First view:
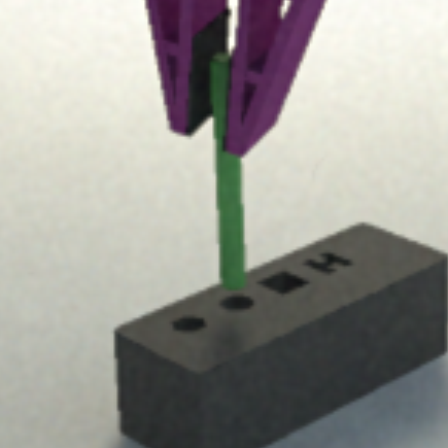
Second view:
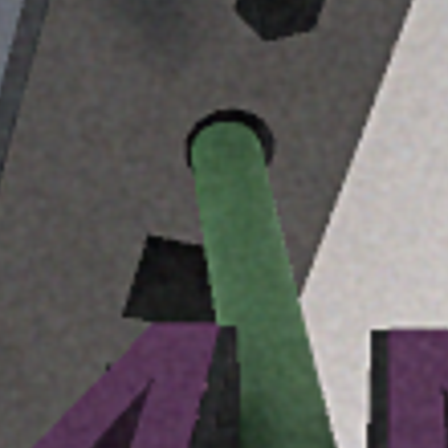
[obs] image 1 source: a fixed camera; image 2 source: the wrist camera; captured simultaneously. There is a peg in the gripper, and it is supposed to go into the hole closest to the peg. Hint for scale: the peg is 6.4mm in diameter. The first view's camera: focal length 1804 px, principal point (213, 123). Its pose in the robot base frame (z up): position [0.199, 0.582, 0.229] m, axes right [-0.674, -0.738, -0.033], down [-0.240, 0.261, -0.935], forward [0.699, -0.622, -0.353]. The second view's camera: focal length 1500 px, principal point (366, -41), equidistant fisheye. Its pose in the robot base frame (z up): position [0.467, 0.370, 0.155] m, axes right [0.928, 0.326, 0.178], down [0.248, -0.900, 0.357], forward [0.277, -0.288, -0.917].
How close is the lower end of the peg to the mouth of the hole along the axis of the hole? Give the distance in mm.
6.5 mm
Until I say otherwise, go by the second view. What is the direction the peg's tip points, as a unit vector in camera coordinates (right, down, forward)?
[-0.17, -0.33, 0.93]
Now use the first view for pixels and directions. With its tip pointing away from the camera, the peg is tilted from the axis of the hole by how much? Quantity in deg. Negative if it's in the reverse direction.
+1
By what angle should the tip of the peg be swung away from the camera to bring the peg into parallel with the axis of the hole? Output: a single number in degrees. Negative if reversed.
-1
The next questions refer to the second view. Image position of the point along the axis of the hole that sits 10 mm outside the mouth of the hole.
(240, 201)
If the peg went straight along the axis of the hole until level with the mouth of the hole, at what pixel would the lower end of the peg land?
(219, 118)
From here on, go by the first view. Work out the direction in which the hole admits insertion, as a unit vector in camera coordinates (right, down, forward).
[0.03, 0.94, 0.35]
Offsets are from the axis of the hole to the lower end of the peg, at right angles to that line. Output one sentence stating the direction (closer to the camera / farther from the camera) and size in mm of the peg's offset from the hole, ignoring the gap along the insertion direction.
The peg is 3.4 mm closer to the camera.
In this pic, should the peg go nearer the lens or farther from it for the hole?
Farther
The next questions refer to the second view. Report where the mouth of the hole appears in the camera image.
(229, 148)
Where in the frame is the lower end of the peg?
(225, 150)
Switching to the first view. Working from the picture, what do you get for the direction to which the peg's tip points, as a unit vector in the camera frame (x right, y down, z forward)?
[0.04, 0.93, 0.37]
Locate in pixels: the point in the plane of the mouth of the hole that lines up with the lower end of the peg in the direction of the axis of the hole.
(234, 309)
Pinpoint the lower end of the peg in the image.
(233, 285)
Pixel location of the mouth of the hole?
(237, 303)
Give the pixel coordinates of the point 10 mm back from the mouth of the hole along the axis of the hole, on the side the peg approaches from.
(236, 266)
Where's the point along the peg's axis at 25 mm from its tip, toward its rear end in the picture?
(229, 193)
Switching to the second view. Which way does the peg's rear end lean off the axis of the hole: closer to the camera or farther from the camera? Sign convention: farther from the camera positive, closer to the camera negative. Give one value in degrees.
-1
